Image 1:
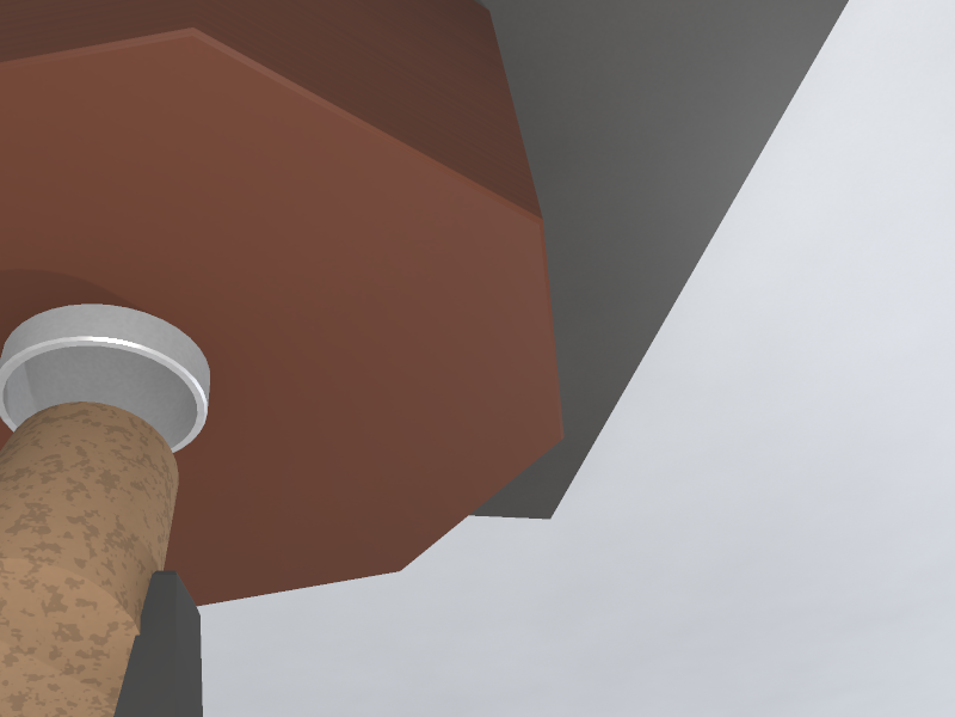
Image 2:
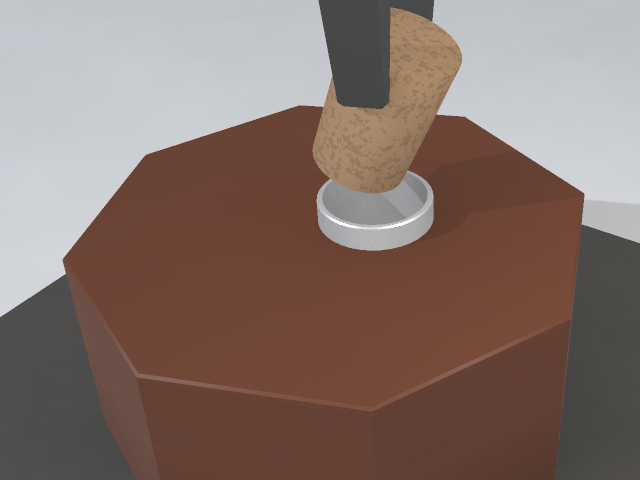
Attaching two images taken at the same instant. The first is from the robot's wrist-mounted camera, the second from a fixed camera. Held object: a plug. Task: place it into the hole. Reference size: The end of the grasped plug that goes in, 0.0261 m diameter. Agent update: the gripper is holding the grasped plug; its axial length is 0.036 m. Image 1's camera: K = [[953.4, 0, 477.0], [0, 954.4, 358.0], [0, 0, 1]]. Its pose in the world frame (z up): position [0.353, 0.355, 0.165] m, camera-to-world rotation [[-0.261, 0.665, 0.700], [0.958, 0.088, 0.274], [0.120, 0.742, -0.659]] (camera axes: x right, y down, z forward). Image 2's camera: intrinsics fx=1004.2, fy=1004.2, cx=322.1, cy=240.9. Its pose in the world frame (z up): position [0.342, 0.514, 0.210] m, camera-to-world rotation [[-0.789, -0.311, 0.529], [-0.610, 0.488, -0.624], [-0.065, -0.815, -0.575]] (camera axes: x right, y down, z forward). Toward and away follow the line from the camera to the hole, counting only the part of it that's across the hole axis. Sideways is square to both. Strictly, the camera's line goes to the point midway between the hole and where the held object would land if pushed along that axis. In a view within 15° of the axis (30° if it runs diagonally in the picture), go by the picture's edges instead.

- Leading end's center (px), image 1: (92, 474)
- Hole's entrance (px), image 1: (102, 407)
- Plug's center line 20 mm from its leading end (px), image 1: (55, 563)
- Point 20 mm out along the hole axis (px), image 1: (81, 524)
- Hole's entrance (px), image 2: (374, 195)
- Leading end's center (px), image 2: (358, 160)
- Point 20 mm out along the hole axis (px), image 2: (371, 125)
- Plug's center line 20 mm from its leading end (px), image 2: (383, 97)
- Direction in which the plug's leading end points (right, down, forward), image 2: [-0.27, 0.69, 0.67]
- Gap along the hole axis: 0.9 cm
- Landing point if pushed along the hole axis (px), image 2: (360, 189)
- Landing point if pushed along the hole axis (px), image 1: (100, 427)
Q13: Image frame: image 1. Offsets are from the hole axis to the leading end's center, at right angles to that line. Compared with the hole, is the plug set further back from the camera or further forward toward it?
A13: Further back
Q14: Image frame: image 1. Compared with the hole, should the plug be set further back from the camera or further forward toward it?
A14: Further forward
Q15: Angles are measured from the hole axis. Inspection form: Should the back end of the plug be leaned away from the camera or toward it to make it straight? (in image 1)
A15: The back end should be leaned 20° away from the camera.
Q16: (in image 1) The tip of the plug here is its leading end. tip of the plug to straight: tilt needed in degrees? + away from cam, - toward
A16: -20°
